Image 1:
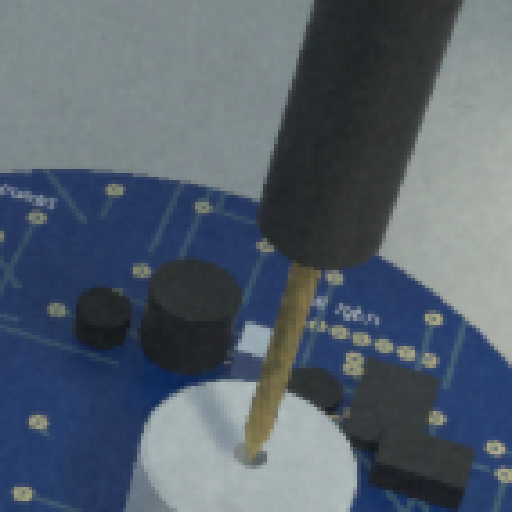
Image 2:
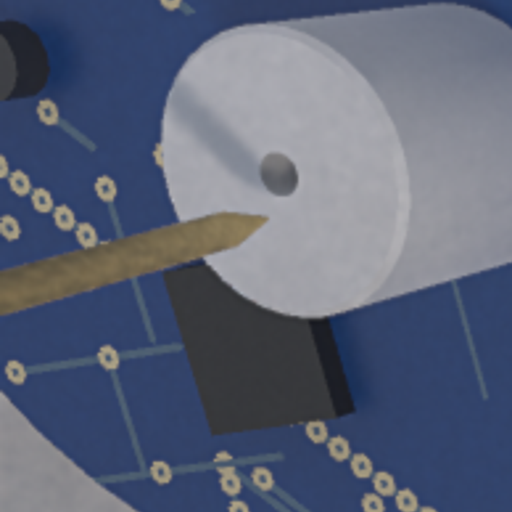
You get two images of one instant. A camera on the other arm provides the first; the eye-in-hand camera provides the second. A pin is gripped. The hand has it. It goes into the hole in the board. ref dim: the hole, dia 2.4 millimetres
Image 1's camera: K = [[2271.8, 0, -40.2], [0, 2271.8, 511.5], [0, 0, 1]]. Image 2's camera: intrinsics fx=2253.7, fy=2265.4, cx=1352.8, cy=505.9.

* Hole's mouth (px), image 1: x=250, y=455
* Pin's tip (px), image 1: x=249, y=457
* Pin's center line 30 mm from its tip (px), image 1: x=349, y=127
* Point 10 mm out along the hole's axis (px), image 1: x=279, y=354
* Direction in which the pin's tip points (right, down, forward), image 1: [-0.10, 0.63, 0.77]
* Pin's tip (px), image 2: x=266, y=218
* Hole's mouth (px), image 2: x=278, y=174
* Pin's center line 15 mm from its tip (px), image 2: x=41, y=282
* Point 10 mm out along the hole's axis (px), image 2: x=133, y=204
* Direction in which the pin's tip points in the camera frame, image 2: [0.25, -0.31, 0.92]
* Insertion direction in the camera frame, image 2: [0.27, -0.28, 0.92]
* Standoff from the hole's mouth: 2 mm
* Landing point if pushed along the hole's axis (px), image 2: x=291, y=213
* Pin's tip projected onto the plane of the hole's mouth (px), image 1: x=244, y=475
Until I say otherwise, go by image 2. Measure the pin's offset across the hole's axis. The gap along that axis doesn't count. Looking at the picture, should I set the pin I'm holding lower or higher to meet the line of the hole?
higher
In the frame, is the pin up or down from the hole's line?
It's down from the line in the frame.
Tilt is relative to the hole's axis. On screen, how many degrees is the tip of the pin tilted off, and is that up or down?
2°, up
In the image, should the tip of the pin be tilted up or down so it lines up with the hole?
down
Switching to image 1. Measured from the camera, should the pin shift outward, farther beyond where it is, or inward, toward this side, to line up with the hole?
Outward
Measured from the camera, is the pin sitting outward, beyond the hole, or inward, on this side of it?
Inward
